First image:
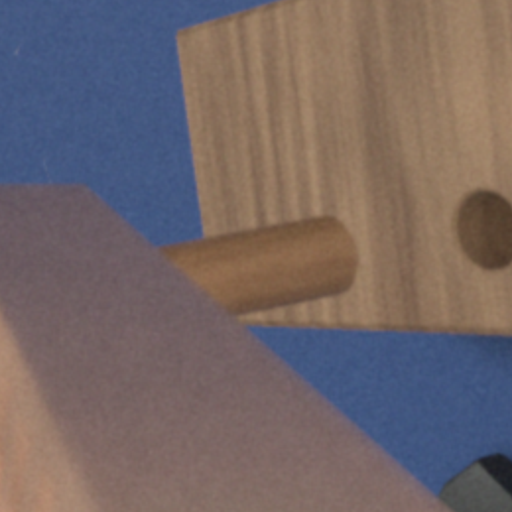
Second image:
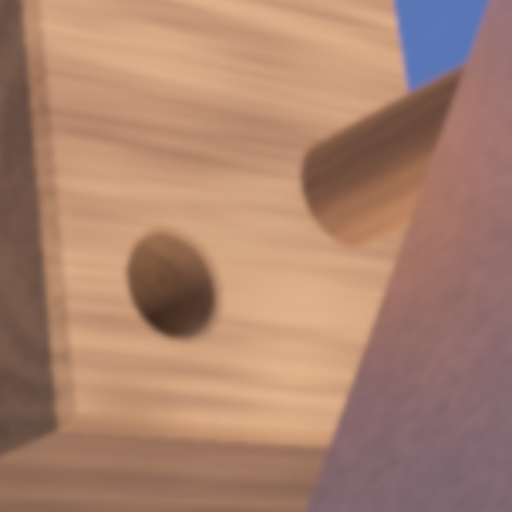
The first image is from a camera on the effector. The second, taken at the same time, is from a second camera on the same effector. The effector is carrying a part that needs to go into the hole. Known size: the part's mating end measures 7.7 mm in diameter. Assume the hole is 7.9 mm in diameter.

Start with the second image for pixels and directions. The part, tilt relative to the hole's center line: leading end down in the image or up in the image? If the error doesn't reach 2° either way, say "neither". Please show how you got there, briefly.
Leading end at (345, 191)
10 mm back along its center line: (447, 140)
If it were straight, that would be at (448, 139)
The difference has a component of 0.5 px down in the image
At about 15.84 px/mm, that's 0.5 / 15.84 = 0.0 mm
Its rear end leans asin(0.0 / 10) = 0° that way
=> neither
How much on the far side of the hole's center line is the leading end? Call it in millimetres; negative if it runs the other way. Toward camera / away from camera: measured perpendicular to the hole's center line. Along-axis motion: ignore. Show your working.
The second image: leading end at (345, 191), hole at (174, 283)
The first image: leading end at (328, 255), hole at (484, 231)
Let g be the gap along the axis, d the offset away from the second image's camera, and s the offset downward in the second image
s ≈ -0.4 mm
In the second image it looks 12.7 mm out along the axis: 0.67 g + 0.74 d = 12.7
In the first image it looks -0.5 mm across the axis (down is positive): -0.94 d - 0.34 s = -0.5
Solving: g = 18.2 mm, d = 0.7 mm
=> 0.7
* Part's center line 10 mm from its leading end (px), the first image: (241, 272)
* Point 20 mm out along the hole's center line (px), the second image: (360, 190)
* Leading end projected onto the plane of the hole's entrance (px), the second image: (179, 276)
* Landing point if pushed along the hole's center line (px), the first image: (479, 226)
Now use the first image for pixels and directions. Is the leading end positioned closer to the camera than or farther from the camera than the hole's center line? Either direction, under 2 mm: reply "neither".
neither
